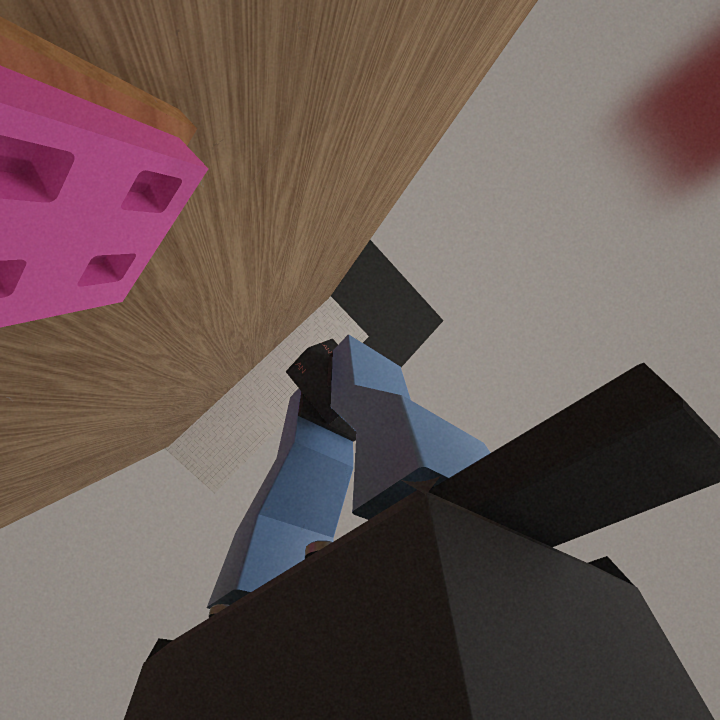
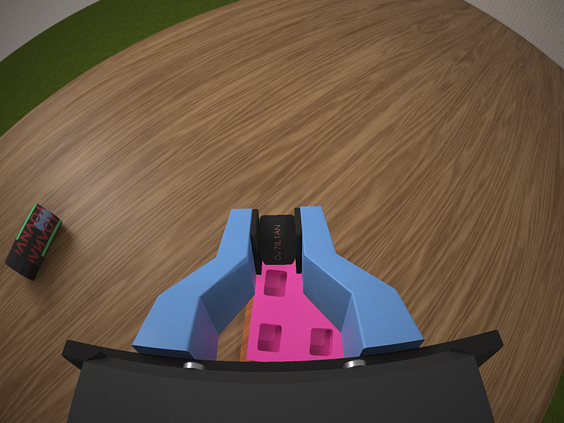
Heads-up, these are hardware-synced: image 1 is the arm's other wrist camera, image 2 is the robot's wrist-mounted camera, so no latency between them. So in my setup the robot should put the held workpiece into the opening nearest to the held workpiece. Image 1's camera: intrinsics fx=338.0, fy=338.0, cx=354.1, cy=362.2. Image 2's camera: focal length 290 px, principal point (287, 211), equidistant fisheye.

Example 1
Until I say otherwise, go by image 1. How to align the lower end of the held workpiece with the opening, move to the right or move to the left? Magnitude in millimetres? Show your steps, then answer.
Leading end at (310, 354), opening at (153, 193)
Gap along the axis ≈ 67.4 mm
Pushed straight in, it lands at (151, 193)
Its miss has a component of 1.3 px to the left
Scale that way ≈ 3.35 px/mm
Offset = 1.3 / 3.35 = 0.4 mm
So: Right, 0.4 mm

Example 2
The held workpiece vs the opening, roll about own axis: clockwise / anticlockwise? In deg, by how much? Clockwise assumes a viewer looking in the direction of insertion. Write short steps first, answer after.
Across its leading end, its midline runs from (299, 366) to (321, 342)
Matched to the opening, that would run from (297, 366) to (322, 341)
So it's rolled about 7° anticlockwise
So: Anticlockwise, 7°

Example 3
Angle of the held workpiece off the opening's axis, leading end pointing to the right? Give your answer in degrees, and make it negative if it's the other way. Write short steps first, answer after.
Leading end at (310, 354)
10 mm back along its center line: (329, 378)
If it were straight, that would be at (331, 376)
The difference has a component of 2.7 px to the left
At about 3.11 px/mm, that's 2.7 / 3.11 = 0.9 mm
Its back end leans asin(0.9 / 10) = 5° that way, so its leading end points to the right
So: 5

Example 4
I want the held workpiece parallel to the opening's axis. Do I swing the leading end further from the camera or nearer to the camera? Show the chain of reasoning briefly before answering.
If it were straight, the held workpiece would be seen about 90° from end-on
It's seen about 78° from end-on
Its back end leans 90 - 78 = 12° nearer to the camera, so its leading end points further from the camera
So: Nearer
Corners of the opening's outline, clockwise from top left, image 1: (141, 168), (184, 179), (162, 213), (118, 209)
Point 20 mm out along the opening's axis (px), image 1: (202, 243)
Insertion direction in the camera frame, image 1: [-0.69, -0.71, -0.12]
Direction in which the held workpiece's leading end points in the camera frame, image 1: [-0.64, -0.76, 0.11]
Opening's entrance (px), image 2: (275, 283)
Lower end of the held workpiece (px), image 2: (278, 245)
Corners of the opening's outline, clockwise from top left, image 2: (266, 269), (287, 271), (285, 297), (263, 295)
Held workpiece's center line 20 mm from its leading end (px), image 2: (277, 237)
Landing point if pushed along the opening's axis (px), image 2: (275, 284)

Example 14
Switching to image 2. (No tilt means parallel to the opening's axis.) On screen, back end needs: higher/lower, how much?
Higher, 13°

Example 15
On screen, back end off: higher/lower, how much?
Lower, 13°
